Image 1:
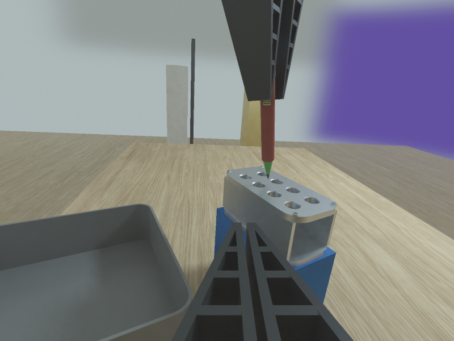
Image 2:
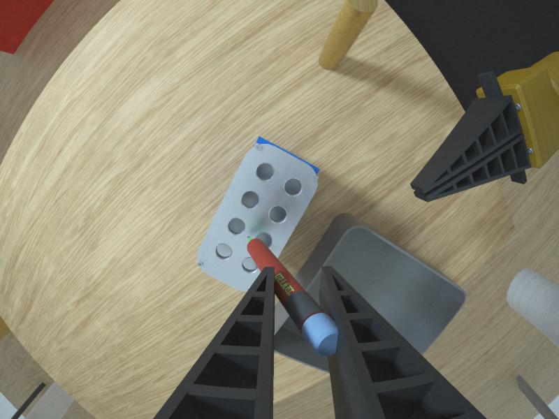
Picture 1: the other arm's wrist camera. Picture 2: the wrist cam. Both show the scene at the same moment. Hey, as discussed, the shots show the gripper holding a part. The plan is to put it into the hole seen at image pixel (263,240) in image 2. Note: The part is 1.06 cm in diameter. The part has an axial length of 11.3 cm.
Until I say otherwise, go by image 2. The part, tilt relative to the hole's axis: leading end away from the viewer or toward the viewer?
Away
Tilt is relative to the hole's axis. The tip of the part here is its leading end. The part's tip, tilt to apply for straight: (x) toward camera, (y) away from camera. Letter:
x
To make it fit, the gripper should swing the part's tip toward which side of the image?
Right
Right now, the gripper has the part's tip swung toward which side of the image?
Left
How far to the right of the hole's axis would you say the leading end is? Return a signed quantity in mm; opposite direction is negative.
-10.3
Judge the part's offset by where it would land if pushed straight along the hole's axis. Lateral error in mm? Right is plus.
-10.3 mm
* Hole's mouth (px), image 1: (258, 184)
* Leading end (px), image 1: (268, 178)
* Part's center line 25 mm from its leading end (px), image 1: (267, 154)
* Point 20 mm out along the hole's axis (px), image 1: (261, 162)
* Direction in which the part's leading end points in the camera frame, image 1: [0.10, 0.81, 0.57]
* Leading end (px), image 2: (248, 237)
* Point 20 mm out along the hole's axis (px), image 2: (261, 251)
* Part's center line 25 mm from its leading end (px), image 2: (257, 249)
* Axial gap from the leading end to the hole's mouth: 4.2 mm
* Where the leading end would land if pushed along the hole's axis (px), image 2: (249, 235)
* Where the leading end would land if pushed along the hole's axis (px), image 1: (267, 182)
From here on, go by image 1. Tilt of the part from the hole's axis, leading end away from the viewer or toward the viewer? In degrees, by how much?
17 degrees away
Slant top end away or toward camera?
away
